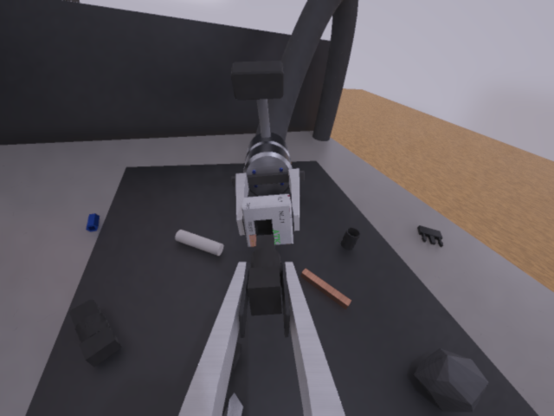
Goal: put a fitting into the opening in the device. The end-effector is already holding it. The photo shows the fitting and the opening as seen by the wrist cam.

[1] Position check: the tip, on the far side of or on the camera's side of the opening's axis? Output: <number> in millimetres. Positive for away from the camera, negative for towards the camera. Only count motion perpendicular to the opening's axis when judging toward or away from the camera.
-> 0.6
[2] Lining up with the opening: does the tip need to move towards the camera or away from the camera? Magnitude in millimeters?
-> towards, 0.6 mm
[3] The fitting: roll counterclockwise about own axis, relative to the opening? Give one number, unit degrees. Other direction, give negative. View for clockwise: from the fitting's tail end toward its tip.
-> -2
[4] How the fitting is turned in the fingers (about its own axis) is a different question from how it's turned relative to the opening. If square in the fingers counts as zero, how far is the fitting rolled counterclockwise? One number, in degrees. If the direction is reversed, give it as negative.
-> 4
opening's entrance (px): (264, 230)
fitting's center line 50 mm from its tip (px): (265, 292)
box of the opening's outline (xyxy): [253, 218, 274, 241]
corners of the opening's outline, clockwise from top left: (253, 220), (272, 218), (274, 239), (256, 241)
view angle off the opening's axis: 32°
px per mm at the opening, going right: 1.2
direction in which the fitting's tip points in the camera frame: [-0.04, -0.43, 0.90]
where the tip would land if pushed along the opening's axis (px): (266, 231)
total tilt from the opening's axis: 0°
